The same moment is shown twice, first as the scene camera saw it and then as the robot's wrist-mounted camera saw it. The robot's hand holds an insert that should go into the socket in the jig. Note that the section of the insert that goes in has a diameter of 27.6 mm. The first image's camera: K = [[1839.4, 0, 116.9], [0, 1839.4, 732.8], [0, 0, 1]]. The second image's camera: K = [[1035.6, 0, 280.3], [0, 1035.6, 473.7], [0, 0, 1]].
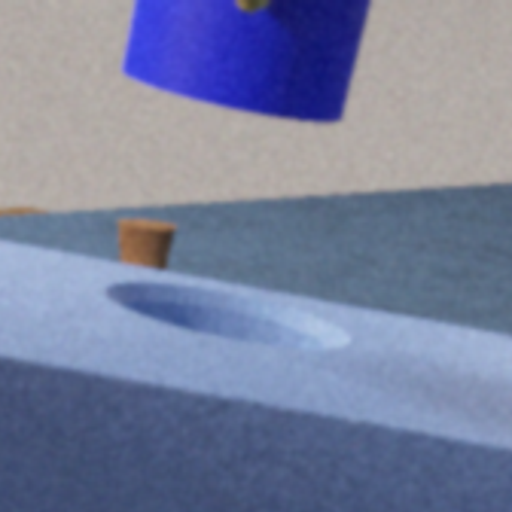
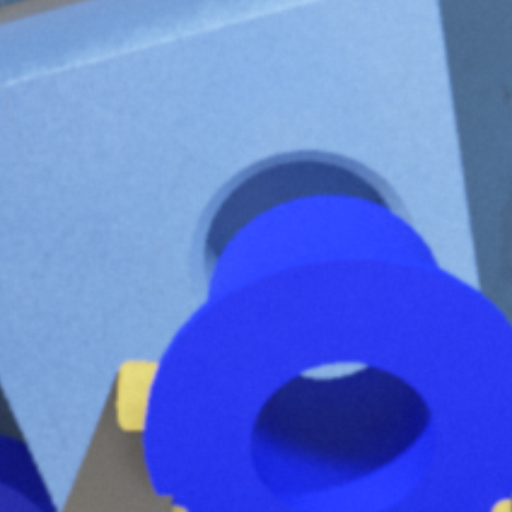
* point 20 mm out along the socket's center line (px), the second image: x=318, y=327
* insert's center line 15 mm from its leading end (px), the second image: x=334, y=377
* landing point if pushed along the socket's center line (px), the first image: x=190, y=305
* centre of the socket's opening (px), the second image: x=304, y=265
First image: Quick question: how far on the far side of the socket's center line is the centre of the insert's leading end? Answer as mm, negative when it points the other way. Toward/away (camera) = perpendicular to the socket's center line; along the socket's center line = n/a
1
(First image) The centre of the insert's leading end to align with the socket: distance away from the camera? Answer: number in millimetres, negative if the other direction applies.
-1
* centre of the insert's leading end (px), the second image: x=325, y=312
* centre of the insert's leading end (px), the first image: x=232, y=93
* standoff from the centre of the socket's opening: 26 mm
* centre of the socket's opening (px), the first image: x=227, y=313
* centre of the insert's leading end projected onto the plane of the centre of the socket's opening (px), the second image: x=305, y=231
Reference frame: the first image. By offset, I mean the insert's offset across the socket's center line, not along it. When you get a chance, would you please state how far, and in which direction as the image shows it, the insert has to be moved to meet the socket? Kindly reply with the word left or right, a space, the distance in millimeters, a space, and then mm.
right 5 mm
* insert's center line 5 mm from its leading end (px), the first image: x=241, y=51
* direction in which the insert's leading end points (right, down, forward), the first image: [-0.20, 0.87, 0.44]
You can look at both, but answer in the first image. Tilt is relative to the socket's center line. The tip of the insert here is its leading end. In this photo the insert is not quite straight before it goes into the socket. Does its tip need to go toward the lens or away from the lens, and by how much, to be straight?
Toward the lens, 3°
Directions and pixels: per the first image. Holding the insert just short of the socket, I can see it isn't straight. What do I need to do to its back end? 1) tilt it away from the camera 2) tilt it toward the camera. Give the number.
1
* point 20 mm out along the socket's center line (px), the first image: x=260, y=152
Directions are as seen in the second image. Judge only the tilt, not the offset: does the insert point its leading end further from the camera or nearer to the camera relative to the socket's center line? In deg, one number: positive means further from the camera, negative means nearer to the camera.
-1
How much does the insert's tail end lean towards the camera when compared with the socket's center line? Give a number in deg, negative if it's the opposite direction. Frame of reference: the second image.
-1
